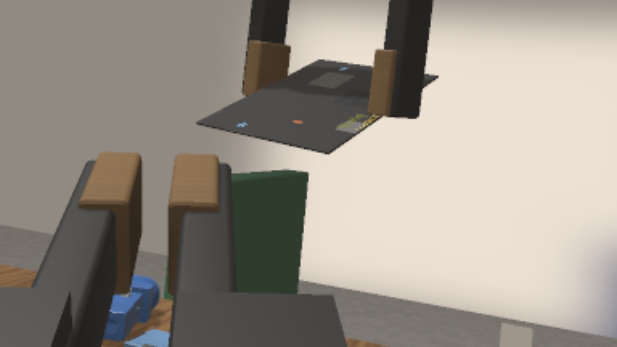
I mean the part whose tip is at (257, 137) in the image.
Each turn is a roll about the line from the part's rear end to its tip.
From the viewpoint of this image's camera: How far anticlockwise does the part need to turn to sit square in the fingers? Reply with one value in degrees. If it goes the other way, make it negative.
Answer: 6
